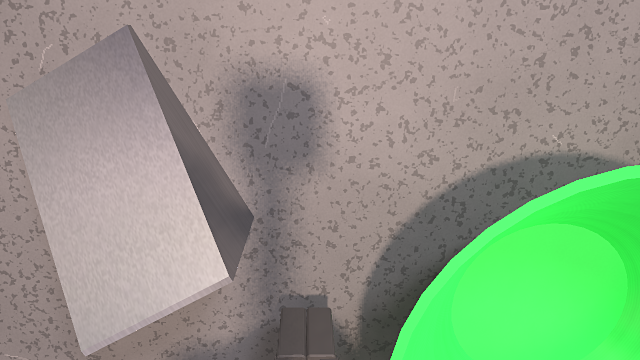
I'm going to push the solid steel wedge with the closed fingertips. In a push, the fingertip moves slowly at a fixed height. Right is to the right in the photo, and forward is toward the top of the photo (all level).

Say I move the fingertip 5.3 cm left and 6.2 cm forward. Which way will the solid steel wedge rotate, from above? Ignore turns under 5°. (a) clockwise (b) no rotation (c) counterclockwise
c
